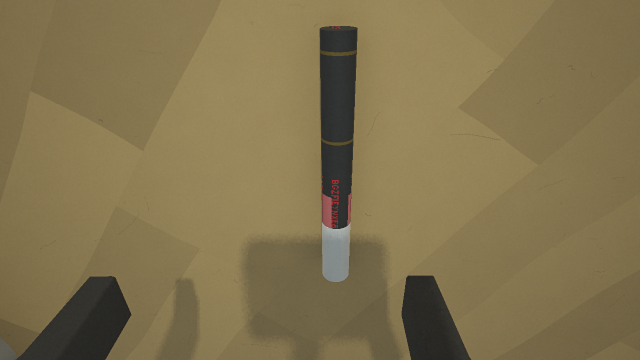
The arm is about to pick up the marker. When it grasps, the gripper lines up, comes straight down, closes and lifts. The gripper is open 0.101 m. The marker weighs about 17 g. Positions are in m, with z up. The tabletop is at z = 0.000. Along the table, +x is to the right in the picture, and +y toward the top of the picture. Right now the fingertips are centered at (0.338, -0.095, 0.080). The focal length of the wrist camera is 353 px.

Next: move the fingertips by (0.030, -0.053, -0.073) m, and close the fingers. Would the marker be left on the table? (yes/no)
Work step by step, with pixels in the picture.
Open fingertips: (255, 263) and (420, 262)
Their height above the table: 0.007 m
Way in: clear.
The fingers overlap it by 0.009 m from their tips.
Width at the pads: 0.015 m
Once gripped, the pads press on it head-on.
Weight: about 17 g
Center of mass: (336, 174), 0.063 m horizontally from the middle of where it's gripped
The pads can hold that.
Answer: no
